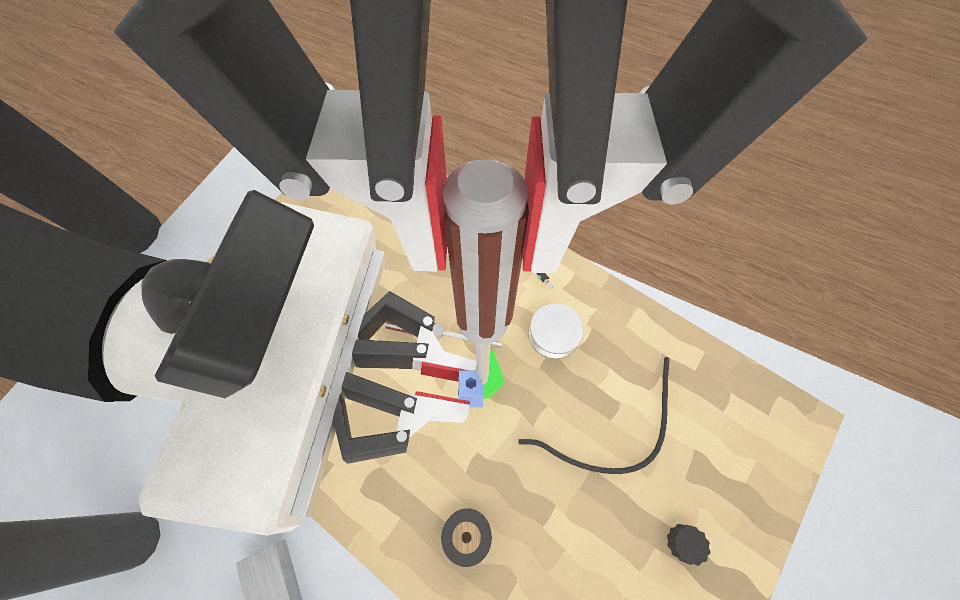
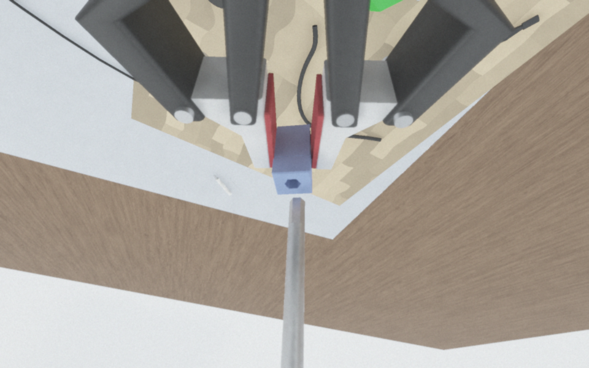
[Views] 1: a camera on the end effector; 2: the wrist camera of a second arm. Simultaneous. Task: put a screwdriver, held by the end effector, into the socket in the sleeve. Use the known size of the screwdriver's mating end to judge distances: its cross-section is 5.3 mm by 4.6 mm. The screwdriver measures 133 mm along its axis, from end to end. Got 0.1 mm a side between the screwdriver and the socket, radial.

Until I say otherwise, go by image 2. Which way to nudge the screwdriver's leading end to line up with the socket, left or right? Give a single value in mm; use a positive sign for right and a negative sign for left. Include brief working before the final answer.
Leading end at (297, 200), socket at (292, 184)
Gap along the axis ≈ 2.9 mm
Pushed straight in, it lands at (297, 194)
Its miss has a component of 5.2 px right
Scale that way ≈ 2.94 px/mm
Offset = 5.2 / 2.94 = 1.8 mm
Answer: -1.8

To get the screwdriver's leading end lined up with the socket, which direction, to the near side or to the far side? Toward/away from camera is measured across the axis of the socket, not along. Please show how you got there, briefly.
Image 2: leading end at (297, 200), socket at (292, 184)
Image 1: leading end at (482, 379), socket at (470, 383)
Let g be the gap along the axis, d the offset away from image 2's camera, and s the offset to the right in image 2
s ≈ 1.8 mm
In image 2 it looks 5.6 mm out along the axis: 0.77 g + 0.64 d - 0.01 s = 5.6
In image 1 it looks 5.5 mm across the axis (right is positive): 0.97 d + 0.23 s = 5.5
Solving: g = 2.9 mm, d = 5.2 mm
Answer: near side
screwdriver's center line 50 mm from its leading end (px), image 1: (483, 340)
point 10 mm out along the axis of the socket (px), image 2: (291, 209)
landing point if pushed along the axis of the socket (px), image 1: (482, 381)

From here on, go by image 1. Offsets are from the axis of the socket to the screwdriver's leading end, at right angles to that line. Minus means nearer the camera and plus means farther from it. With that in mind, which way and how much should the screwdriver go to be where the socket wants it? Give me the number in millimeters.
-0.8 mm

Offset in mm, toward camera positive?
-0.8 mm
